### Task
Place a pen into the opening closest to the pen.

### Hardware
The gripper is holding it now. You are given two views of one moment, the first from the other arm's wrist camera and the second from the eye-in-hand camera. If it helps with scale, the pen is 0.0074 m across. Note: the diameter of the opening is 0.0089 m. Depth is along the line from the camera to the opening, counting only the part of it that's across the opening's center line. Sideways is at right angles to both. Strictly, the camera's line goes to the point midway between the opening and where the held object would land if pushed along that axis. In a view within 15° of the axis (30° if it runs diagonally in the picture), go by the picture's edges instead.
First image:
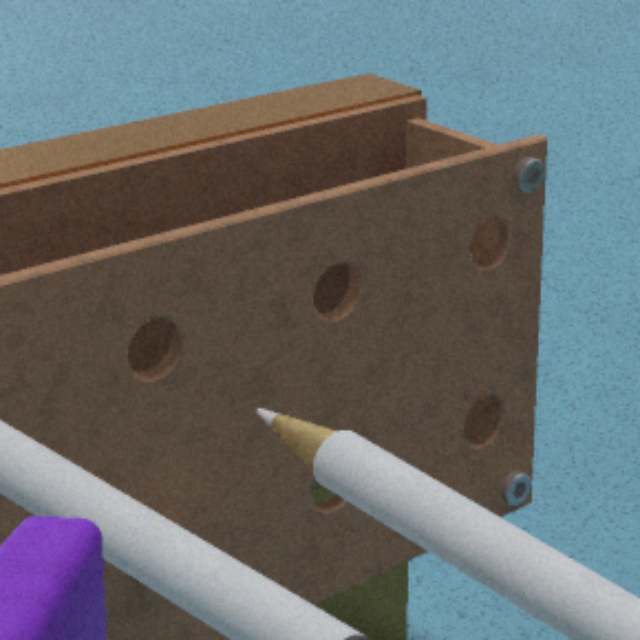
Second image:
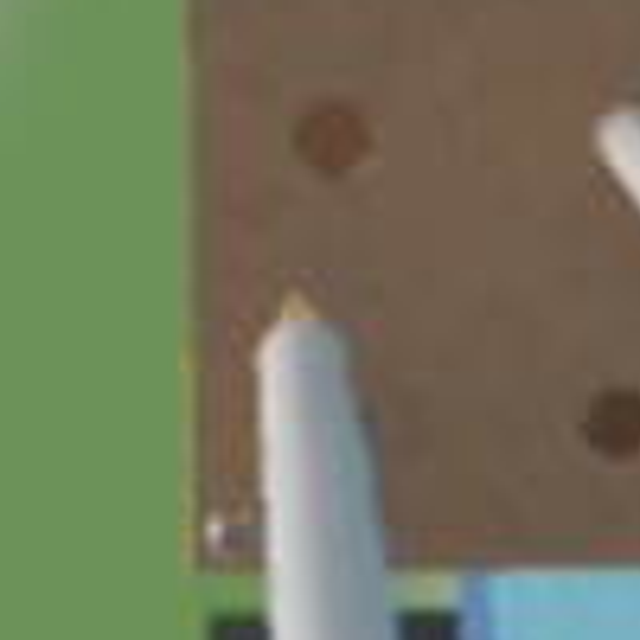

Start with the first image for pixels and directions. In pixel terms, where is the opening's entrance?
[156, 348]

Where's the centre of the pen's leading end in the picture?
[258, 410]

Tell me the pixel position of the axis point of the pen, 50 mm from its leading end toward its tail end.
[510, 562]

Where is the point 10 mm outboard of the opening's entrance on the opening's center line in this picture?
[197, 369]

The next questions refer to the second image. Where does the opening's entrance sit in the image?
[334, 140]

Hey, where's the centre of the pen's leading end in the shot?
[295, 297]

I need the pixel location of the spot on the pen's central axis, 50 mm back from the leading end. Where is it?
[318, 513]

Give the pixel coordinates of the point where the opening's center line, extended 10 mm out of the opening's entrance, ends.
[337, 158]

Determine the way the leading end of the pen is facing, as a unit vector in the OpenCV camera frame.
[-0.07, -0.33, 0.94]

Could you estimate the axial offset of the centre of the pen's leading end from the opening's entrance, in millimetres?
35.0 mm

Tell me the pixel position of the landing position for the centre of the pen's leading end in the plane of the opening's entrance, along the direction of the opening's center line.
[290, 213]

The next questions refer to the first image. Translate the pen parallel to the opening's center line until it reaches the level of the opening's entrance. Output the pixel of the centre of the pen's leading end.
[105, 332]

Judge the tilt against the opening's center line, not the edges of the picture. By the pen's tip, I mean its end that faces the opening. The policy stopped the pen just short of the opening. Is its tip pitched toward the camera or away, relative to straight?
Its tip is pitched away from the camera.

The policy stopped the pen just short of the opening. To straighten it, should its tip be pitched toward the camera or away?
Its tip should be pitched toward the camera.

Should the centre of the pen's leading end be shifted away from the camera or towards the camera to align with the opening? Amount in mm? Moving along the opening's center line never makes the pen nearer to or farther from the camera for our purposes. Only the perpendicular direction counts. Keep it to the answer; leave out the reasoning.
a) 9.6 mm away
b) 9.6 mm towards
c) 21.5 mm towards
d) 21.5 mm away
a

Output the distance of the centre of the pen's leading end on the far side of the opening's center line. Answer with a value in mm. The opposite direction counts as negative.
-9.6

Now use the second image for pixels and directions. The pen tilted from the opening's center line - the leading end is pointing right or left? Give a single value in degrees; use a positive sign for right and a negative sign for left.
-1

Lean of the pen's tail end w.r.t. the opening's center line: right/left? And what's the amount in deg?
right, 1 degree
